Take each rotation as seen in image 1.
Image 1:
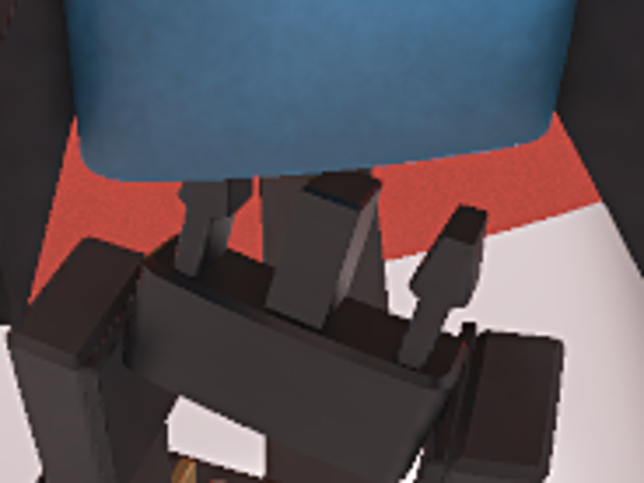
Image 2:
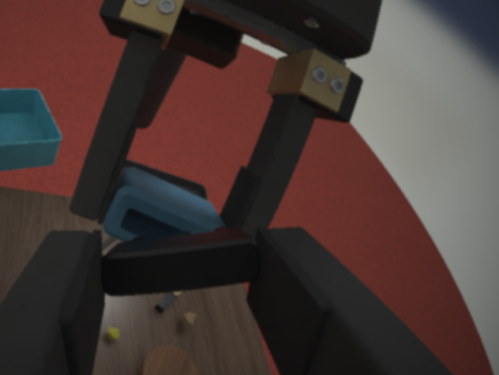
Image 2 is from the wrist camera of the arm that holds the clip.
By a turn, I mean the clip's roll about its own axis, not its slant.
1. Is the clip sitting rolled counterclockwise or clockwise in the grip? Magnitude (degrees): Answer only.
Clockwise, 7 deg
